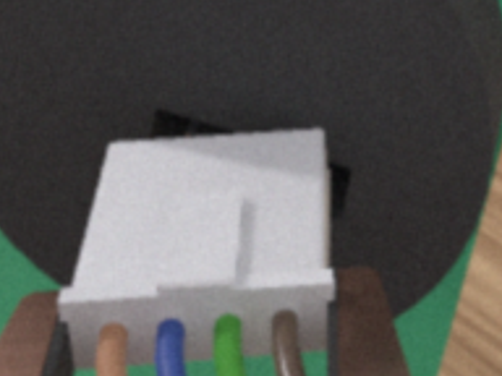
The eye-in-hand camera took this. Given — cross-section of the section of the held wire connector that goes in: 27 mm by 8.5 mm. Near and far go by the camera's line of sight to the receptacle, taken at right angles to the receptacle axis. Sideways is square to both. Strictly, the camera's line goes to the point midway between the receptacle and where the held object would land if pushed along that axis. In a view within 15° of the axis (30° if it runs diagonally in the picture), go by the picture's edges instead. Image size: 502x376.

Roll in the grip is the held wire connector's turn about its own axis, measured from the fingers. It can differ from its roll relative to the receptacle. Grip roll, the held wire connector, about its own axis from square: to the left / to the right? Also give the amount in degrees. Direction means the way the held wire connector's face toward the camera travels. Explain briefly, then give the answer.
Across its leading end, its midline runs from (112, 170) to (326, 155)
Square in the fingers, that would run from (112, 170) to (326, 155)
So it's rolled about 0°
Final answer: 0°
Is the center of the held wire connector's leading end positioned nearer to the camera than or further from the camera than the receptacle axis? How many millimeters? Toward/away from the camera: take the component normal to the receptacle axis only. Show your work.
Leading end at (220, 162), receptacle at (247, 164)
Gap along the axis ≈ 5.1 mm
Pushed straight in, it lands at (233, 138)
Its miss has a component of 16.1 px nearer to the camera
Scale that way ≈ 6.16 px/mm
Offset = 16.1 / 6.16 = 2.6 mm
Final answer: Nearer, 2.6 mm
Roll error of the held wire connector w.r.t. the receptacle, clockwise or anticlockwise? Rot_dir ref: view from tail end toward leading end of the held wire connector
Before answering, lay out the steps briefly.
Across its leading end, its midline runs from (112, 170) to (326, 155)
Matched to the receptacle, that would run from (112, 149) to (325, 176)
So it's rolled about 13° anticlockwise
Final answer: Anticlockwise
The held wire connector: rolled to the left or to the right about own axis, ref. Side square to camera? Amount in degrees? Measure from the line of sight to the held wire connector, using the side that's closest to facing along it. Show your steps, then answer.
Across its leading end, its midline runs from (112, 170) to (326, 155)
Square to the camera, that would run from (112, 154) to (325, 171)
So it's rolled about 10° to the left
Final answer: Left, 10°
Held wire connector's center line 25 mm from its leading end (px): (200, 316)
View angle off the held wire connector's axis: 38°
